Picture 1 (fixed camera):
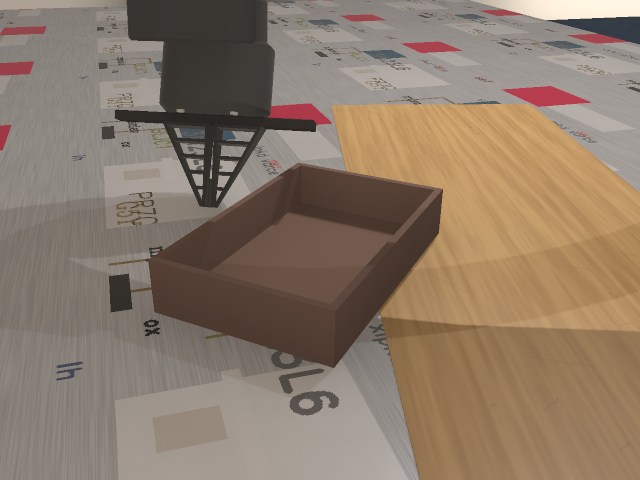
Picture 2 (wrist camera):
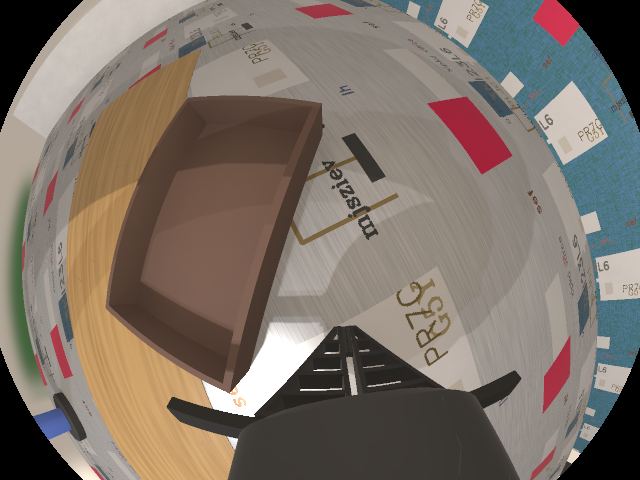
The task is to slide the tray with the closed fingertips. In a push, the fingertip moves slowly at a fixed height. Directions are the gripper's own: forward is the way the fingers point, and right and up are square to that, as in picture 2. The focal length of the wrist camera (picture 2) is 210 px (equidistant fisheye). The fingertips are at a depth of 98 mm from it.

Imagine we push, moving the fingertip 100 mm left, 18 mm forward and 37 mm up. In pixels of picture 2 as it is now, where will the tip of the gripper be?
[174, 252]

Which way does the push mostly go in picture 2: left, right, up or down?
left

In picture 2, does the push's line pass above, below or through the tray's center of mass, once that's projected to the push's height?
Below it

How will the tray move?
It slides, and turns clockwise by about 40° (seen from above).
